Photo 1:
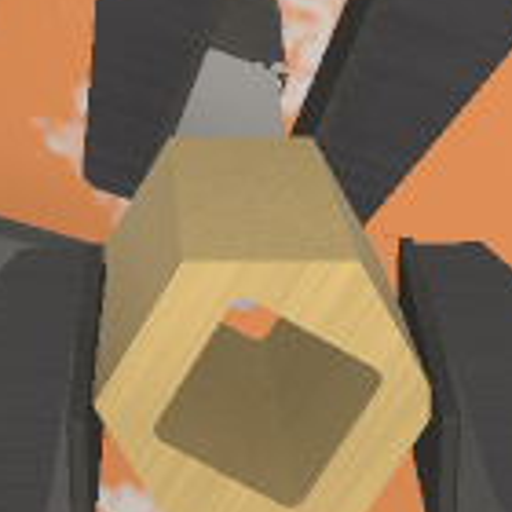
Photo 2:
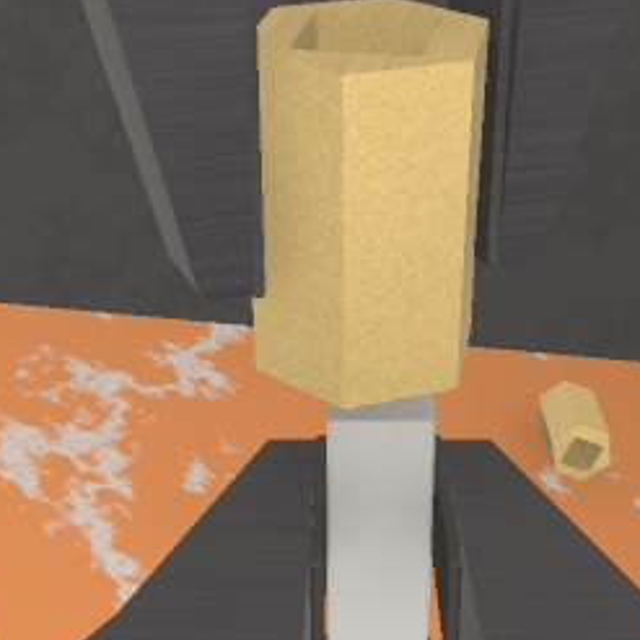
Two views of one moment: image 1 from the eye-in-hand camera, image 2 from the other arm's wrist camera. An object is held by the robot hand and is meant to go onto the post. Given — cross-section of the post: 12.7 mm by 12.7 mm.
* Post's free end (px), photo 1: (212, 238)
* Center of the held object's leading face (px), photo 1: (238, 253)
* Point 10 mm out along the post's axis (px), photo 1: (213, 281)
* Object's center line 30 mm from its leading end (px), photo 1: (261, 373)
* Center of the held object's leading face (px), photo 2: (365, 352)
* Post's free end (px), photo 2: (380, 397)
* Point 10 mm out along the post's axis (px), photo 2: (381, 318)
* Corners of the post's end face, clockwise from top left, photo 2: (327, 374), (430, 374), (436, 421), (325, 421)
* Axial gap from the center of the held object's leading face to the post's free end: 7 mm
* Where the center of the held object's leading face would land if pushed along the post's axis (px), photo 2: (365, 404)
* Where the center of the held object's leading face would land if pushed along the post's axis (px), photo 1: (236, 225)

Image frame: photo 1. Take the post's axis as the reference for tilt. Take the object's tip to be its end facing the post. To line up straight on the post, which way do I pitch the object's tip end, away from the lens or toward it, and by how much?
Toward the lens, 6°

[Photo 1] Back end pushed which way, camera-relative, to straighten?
Away from the camera.

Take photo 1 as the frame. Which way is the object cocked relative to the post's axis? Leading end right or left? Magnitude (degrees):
Left, 2°

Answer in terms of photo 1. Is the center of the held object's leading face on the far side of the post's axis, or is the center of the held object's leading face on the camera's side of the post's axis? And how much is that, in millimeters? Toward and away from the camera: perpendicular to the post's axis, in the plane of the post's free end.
Camera's side, 1 mm

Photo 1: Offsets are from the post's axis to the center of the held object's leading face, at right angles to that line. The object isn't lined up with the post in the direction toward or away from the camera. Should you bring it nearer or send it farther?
Farther

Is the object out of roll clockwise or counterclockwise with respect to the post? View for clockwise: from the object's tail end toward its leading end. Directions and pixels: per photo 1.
Clockwise

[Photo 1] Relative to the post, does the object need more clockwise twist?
No.

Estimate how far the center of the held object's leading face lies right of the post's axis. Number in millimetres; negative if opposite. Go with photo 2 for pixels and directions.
-2

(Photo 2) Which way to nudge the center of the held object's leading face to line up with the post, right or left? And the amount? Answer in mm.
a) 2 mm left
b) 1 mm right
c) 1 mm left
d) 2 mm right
d
